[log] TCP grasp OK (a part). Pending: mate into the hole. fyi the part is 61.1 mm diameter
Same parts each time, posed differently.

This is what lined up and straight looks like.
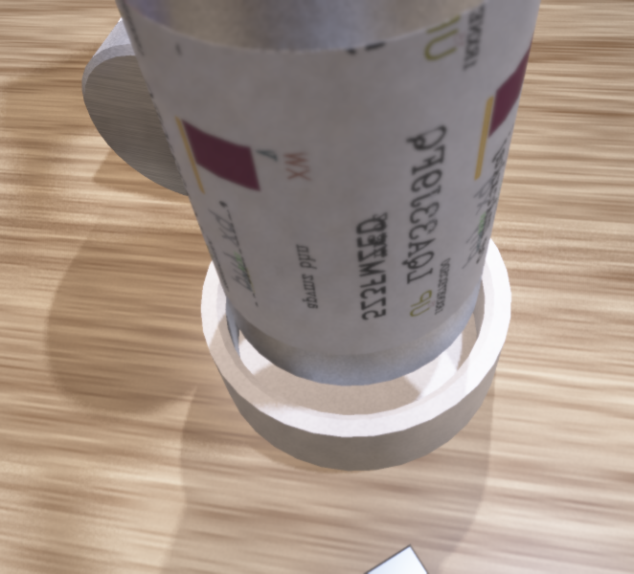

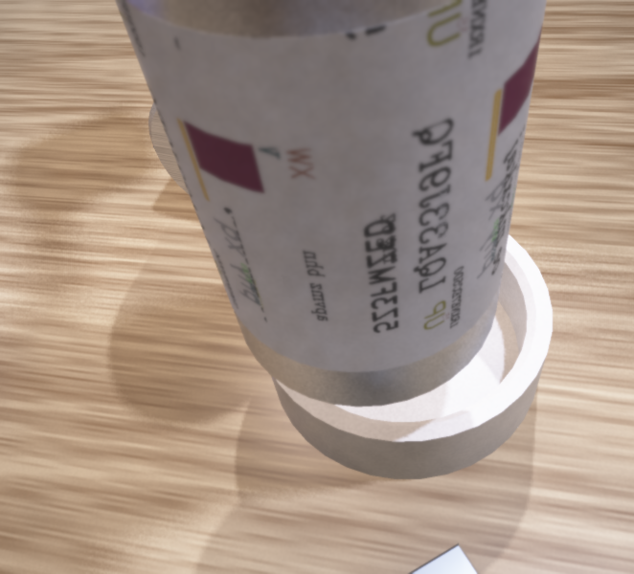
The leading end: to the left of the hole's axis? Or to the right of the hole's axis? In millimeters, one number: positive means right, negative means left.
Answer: -8.7
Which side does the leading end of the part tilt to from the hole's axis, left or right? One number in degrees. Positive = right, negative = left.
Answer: 0
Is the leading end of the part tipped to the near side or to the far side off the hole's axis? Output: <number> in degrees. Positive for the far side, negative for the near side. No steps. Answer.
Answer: 0
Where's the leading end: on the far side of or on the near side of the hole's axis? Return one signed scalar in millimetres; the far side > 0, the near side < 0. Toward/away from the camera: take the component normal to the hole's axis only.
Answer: -9.5
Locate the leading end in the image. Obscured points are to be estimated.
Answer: (364, 295)
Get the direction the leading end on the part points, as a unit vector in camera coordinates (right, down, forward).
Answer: [0.14, 0.59, 0.79]

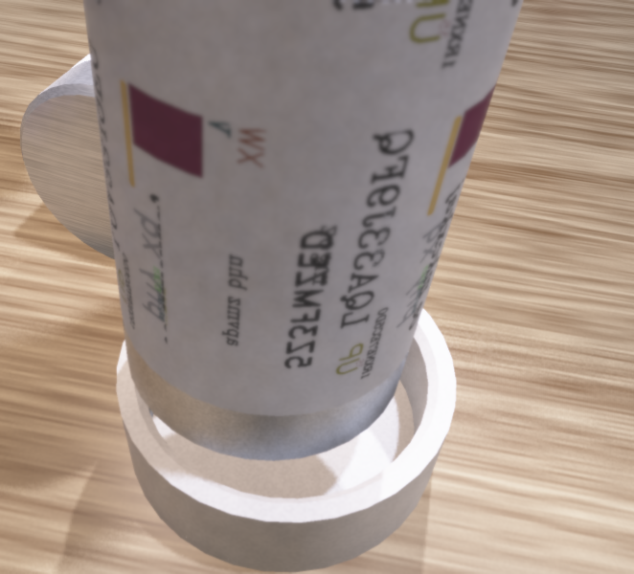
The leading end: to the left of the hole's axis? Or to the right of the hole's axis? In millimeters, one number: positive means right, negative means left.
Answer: -5.1
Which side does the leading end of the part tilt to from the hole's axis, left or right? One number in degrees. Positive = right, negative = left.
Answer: -2
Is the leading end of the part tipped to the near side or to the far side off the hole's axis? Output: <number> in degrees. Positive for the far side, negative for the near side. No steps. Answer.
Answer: -1
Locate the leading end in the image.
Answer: (266, 346)
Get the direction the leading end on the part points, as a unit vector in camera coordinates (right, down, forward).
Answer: [-0.10, 0.71, 0.70]

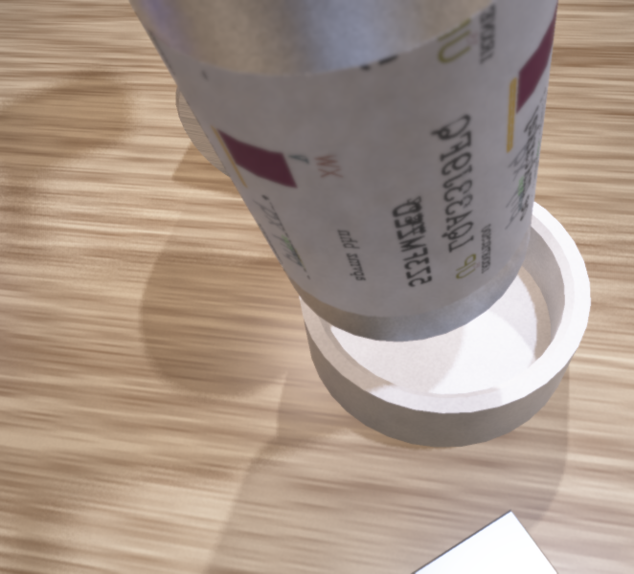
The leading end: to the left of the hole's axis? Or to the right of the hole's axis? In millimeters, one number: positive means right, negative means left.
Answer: -10.9
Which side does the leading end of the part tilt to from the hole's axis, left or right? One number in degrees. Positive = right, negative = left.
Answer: 6
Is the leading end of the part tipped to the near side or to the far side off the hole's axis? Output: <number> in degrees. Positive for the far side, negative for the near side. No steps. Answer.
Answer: 8
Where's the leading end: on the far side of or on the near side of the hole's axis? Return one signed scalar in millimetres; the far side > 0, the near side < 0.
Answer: 0.1
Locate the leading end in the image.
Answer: (401, 230)
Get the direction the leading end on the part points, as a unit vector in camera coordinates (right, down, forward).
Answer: [0.23, 0.42, 0.88]

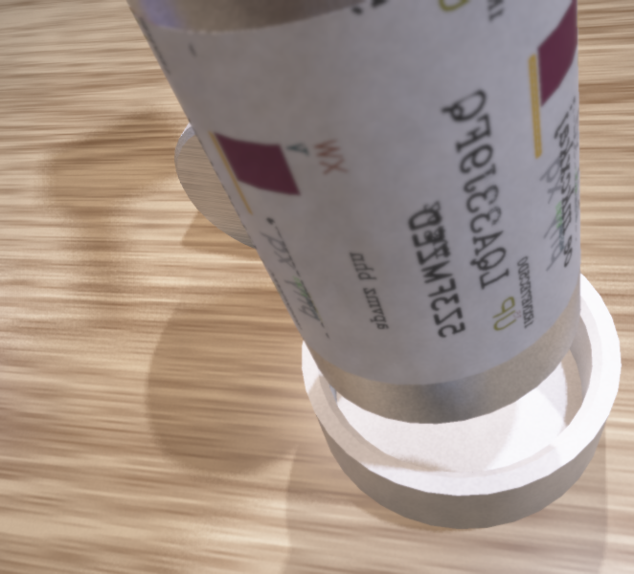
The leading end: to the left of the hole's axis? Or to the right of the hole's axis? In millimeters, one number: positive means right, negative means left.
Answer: -3.2
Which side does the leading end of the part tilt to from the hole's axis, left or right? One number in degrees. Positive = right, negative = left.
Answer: 7
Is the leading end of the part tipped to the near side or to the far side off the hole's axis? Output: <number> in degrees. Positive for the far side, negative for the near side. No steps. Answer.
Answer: -4
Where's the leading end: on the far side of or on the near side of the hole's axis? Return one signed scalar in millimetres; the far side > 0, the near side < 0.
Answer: -2.3
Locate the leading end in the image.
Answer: (437, 309)
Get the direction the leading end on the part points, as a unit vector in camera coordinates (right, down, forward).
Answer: [0.30, 0.63, 0.72]

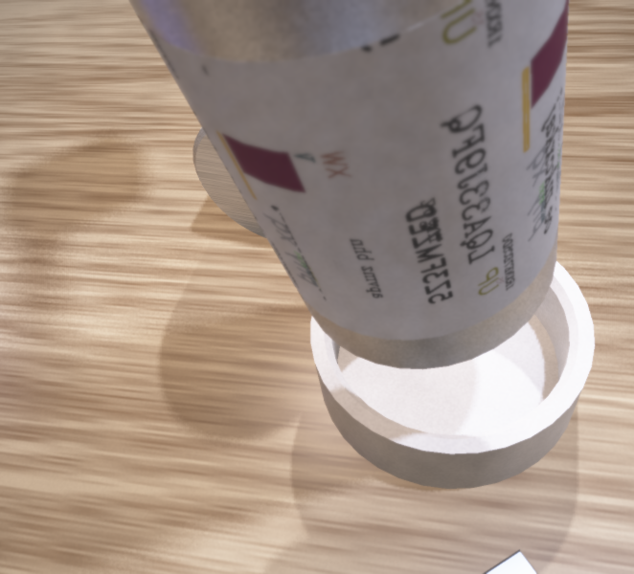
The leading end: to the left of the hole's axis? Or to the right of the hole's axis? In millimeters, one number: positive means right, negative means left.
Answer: -6.7
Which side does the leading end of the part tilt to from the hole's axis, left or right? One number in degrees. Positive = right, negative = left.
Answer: 8
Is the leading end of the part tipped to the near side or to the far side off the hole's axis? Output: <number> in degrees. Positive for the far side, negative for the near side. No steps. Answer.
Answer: 7
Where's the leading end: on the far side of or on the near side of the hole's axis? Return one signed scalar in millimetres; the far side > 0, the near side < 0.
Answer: -2.7
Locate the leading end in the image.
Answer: (422, 256)
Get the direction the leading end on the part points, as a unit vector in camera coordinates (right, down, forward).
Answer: [0.28, 0.50, 0.82]

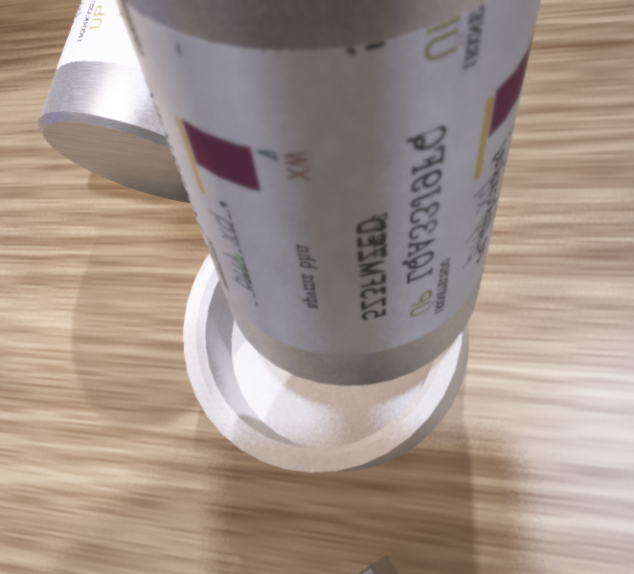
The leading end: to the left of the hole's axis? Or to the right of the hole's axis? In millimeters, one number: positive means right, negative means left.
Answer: 13.8
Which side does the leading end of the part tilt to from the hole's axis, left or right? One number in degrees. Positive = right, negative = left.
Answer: -10
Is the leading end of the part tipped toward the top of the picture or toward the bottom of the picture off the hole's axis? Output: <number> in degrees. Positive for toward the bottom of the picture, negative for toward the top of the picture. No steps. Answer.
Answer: 18
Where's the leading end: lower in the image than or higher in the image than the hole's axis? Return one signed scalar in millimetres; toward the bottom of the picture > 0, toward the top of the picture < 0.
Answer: -7.9
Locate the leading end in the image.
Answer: (351, 275)
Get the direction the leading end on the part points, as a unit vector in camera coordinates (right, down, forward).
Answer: [0.10, 0.54, 0.84]

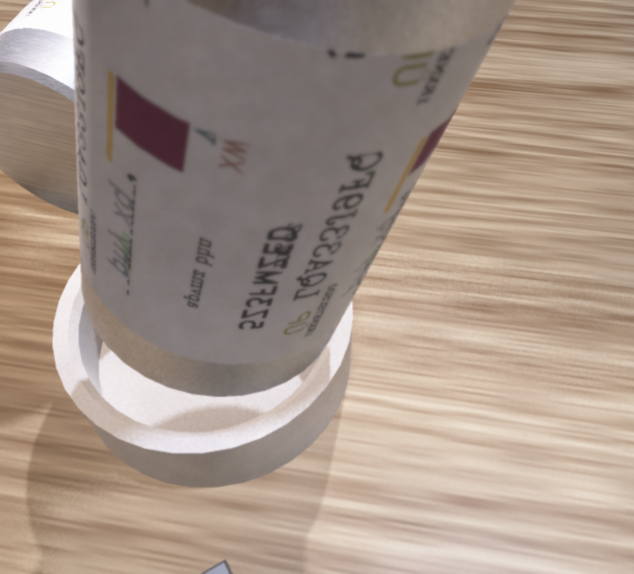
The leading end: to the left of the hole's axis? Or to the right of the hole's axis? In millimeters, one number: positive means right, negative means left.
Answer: 4.5
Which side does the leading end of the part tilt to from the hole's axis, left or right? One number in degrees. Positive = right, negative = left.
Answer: -15
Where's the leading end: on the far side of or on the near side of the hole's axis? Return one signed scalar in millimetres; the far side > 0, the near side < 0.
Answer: -4.1
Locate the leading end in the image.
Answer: (215, 283)
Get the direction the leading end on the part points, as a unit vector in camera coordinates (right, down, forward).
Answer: [-0.24, 0.56, 0.80]
